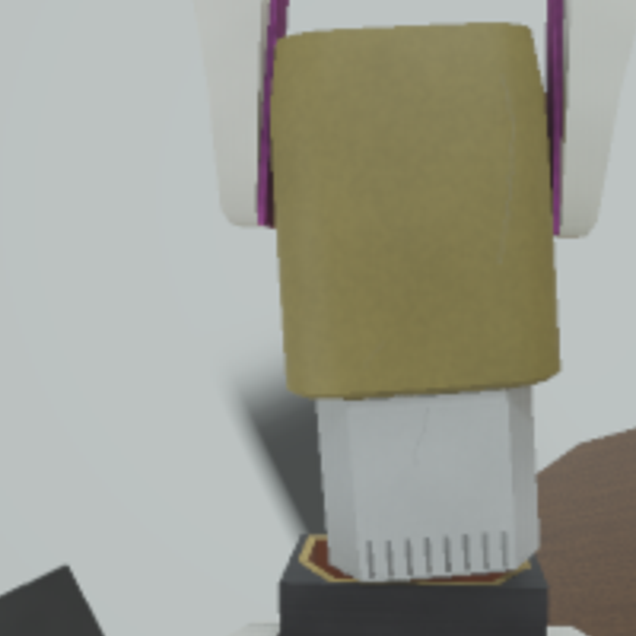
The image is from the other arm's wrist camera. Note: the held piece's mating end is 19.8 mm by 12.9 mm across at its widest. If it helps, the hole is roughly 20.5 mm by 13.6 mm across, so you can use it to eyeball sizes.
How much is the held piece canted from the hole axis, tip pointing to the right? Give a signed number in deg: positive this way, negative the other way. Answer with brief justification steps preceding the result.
Tip at (434, 555)
30 mm back along its center line: (414, 242)
If it were straight, that would be at (441, 241)
The difference has a component of 26.5 px to the left
At about 10.8 px/mm, that's 26.5 / 10.8 = 2.5 mm
Its rear end leans asin(2.5 / 30) = 5° that way, so its tip points to the right
Answer: 5

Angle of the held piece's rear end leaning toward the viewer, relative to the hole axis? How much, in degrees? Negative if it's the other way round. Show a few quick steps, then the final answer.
If it were straight, the held piece would be seen about 74° from end-on
It's seen about 71° from end-on
Its rear end leans 74 - 71 = 3° toward the viewer, so its tip points away from the viewer
Answer: 3

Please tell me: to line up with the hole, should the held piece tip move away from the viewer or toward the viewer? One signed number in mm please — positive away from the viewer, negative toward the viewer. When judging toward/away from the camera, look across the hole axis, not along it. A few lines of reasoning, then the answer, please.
Tip at (434, 555), hole at (414, 560)
Gap along the axis ≈ 1.0 mm
Pushed straight in, it lands at (434, 565)
Its miss has a component of 4.6 px toward the viewer
Scale that way ≈ 2.93 px/mm
Offset = 4.6 / 2.93 = 1.6 mm
Answer: 1.6

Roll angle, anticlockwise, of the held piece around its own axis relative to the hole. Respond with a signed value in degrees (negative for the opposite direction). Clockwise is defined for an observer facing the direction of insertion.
3

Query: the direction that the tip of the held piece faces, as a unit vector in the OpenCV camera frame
[0.06, 1.00, -0.03]

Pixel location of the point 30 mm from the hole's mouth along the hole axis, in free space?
(420, 252)
